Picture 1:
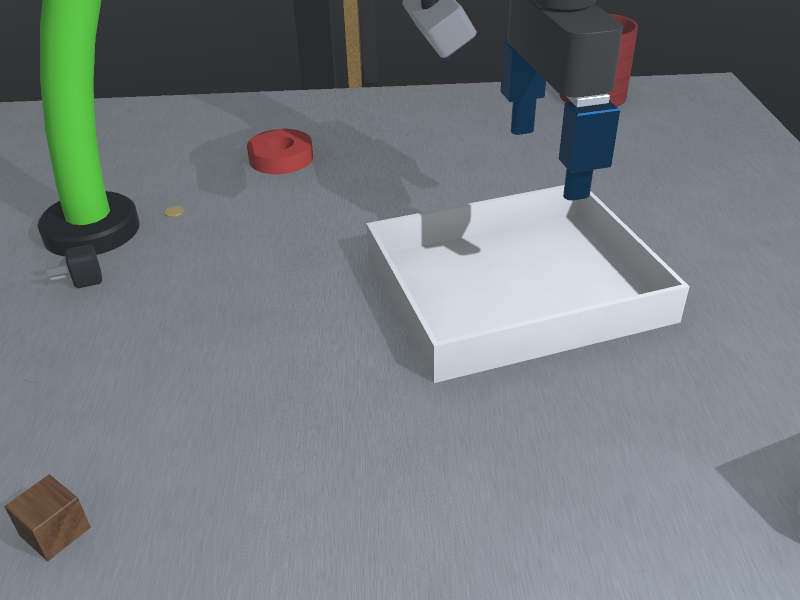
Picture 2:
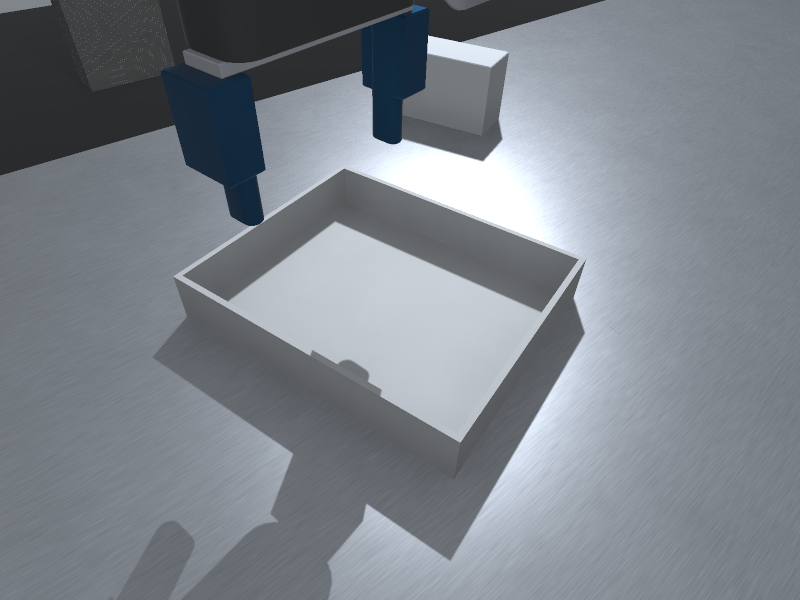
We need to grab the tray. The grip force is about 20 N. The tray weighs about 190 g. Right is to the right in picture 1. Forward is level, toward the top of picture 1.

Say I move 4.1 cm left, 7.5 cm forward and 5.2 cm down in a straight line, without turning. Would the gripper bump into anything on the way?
No.
